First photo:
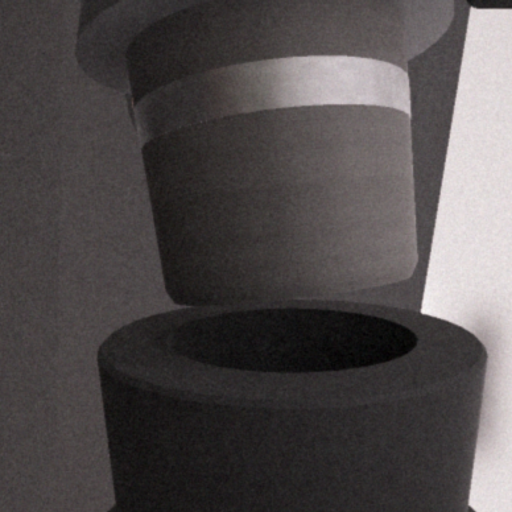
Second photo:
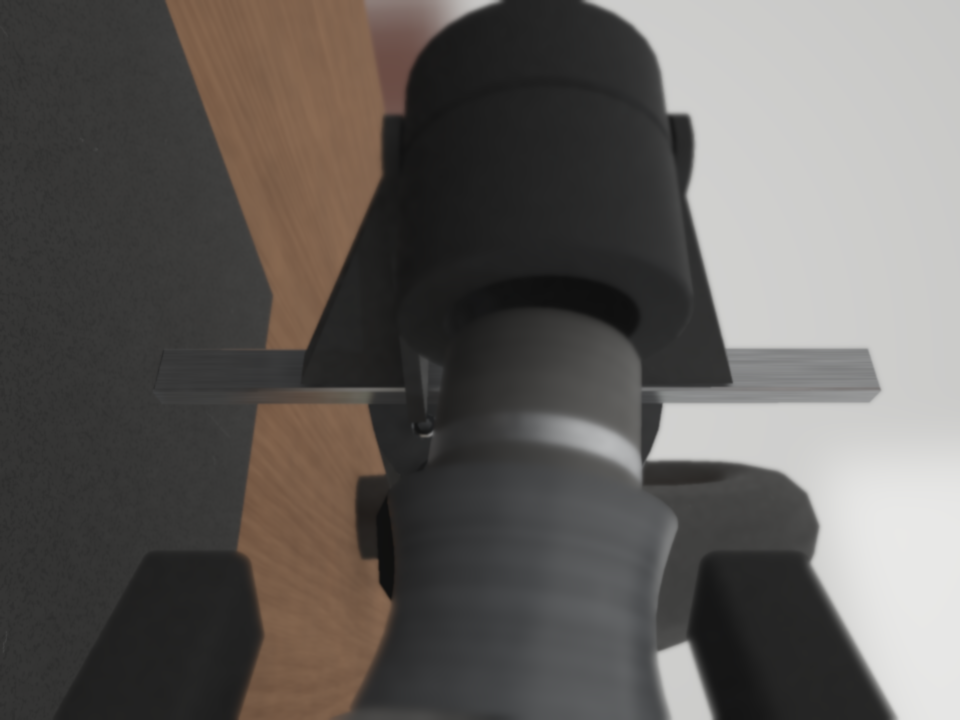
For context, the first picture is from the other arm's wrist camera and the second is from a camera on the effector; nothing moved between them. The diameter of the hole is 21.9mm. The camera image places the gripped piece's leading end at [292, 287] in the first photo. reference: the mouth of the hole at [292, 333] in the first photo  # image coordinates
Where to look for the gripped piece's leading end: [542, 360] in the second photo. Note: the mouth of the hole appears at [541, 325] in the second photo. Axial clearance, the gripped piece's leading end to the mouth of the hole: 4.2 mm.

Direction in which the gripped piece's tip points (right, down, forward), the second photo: [0.11, -0.87, 0.49]
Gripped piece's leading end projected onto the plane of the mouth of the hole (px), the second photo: [541, 326]
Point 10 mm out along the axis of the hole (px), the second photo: [544, 408]
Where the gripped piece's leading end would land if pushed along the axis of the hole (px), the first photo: [292, 334]
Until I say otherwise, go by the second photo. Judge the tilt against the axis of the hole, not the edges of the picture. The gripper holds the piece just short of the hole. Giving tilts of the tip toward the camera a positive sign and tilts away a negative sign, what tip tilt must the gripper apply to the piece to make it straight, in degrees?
+6°
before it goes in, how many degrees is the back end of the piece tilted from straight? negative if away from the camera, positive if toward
+6°
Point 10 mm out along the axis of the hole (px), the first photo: [292, 216]
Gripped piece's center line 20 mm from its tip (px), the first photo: [262, 24]
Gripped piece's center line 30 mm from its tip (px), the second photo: [519, 646]
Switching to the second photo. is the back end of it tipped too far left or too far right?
left
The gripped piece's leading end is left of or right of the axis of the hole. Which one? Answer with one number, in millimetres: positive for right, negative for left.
0.0
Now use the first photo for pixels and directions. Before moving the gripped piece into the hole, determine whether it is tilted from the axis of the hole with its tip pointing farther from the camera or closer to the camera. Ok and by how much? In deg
Closer, 5°
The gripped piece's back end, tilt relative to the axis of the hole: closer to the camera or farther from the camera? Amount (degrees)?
Farther, 5°
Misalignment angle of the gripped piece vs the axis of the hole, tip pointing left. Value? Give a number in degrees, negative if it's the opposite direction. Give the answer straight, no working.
-7
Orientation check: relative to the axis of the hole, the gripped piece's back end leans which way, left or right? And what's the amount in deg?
Left, 7°
